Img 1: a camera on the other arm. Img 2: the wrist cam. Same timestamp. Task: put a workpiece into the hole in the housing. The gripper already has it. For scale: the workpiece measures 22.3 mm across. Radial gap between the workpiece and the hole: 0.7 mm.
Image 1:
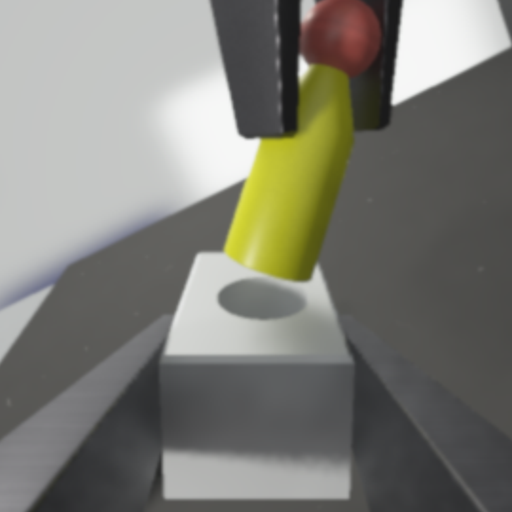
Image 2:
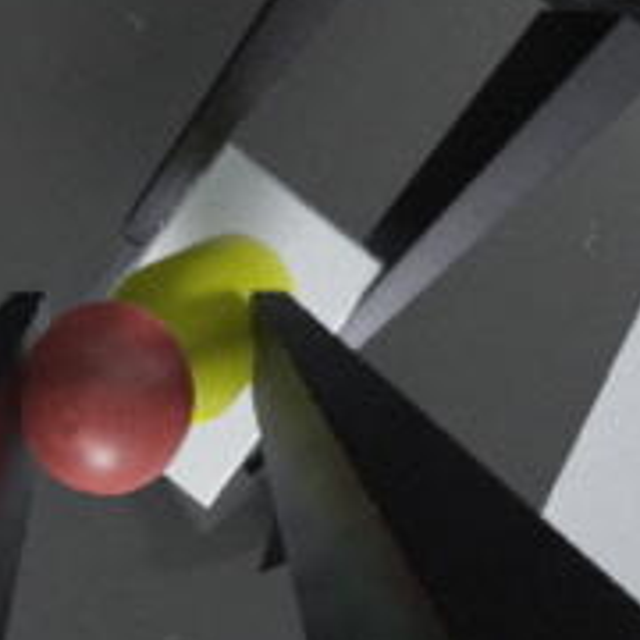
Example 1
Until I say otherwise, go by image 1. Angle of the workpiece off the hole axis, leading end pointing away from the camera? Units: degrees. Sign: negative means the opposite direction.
-11
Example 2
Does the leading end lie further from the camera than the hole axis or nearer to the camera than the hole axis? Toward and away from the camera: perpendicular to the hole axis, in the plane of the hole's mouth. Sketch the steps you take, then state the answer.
Image 1: leading end at x=267, y=265, hole at x=262, y=296
Image 2: leading end at x=235, y=295, hole at x=218, y=305
Let g be the gap along the axis, d the offset away from image 1's camera, and s the offset to the right in image 1
s ≈ 1.2 mm
In image 1 it looks 7.1 mm out along the axis: 0.89 g + 0.45 d = 7.1
In image 2 it looks 3.4 mm across the axis (right is positive): -0.85 d - 0.53 s = 3.4
Solving: g = 10.4 mm, d = -4.7 mm
Final answer: nearer
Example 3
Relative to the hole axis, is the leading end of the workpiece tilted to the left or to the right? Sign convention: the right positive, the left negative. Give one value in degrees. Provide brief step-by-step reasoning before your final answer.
Leading end at x=267, y=265
50 mm back along its center line: x=328, y=70
If it were straight, that would be at x=268, y=54
The difference has a component of 63.7 px to the right
At about 4.27 px/mm, that's 63.7 / 4.27 = 14.9 mm
Its rear end leans asin(14.9 / 50) = 17° that way, so its leading end points to the left
Final answer: -17
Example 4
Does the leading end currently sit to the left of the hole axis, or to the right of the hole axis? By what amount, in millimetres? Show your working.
Leading end at x=267, y=265, hole at x=262, y=296
Gap along the axis ≈ 10.3 mm
Pushed straight in, it lands at x=267, y=305
Its miss has a component of 4.6 px to the right
Scale that way ≈ 3.96 px/mm
Offset = 4.6 / 3.96 = 1.2 mm
Final answer: 1.2 mm right
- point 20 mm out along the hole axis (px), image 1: x=262, y=221
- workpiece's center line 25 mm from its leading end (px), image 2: x=193, y=327
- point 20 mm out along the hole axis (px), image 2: x=229, y=337
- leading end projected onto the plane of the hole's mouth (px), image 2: x=229, y=282
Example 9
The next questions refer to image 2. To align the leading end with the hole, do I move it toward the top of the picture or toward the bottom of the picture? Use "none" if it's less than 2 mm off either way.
down
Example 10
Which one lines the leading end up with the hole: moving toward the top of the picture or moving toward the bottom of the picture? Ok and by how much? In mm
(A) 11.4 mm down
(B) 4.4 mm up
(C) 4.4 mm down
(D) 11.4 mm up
C
